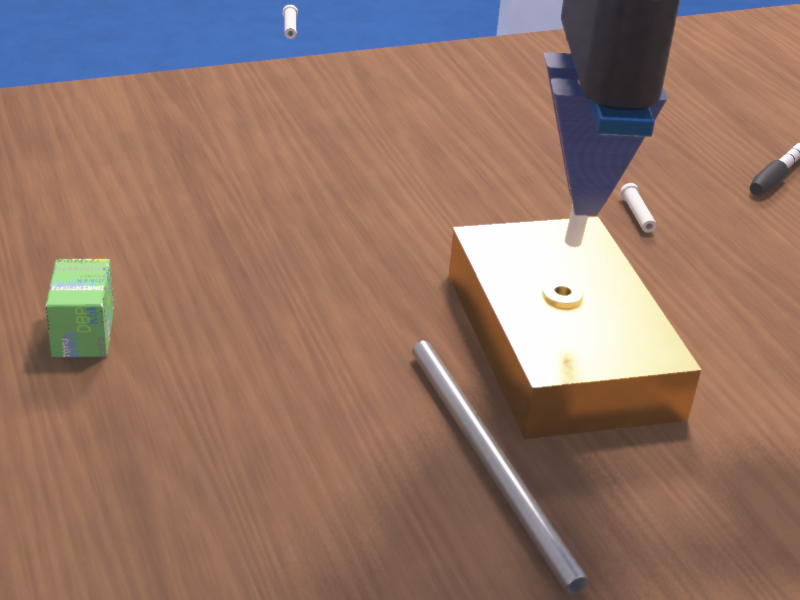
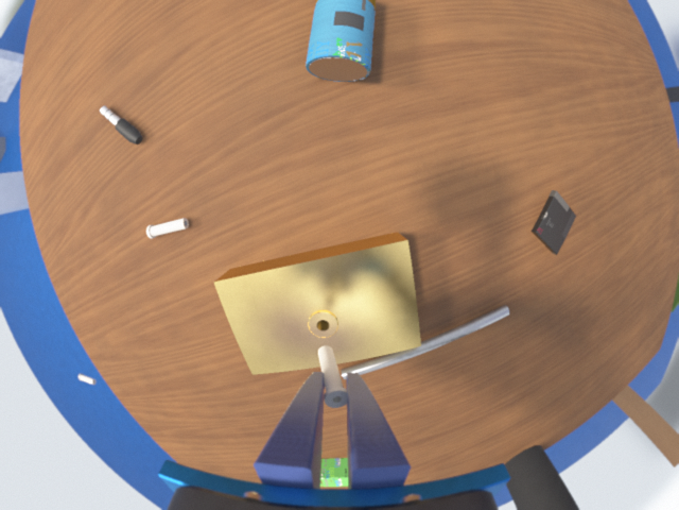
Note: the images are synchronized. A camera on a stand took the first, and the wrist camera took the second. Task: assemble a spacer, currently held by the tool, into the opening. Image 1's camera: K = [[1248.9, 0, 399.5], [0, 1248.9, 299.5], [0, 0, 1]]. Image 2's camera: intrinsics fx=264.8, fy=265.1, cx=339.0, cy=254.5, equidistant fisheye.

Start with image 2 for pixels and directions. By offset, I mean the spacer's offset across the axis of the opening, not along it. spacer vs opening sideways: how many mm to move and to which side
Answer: 2 mm, left

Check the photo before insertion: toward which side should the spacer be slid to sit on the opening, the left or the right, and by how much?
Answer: The left, 2 mm

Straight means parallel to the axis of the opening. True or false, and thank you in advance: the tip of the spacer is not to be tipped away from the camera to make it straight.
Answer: True

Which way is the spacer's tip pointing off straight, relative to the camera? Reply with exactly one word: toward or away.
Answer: away

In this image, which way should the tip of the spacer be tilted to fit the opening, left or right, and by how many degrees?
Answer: Right, 10 degrees

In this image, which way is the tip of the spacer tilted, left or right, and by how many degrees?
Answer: Left, 10 degrees
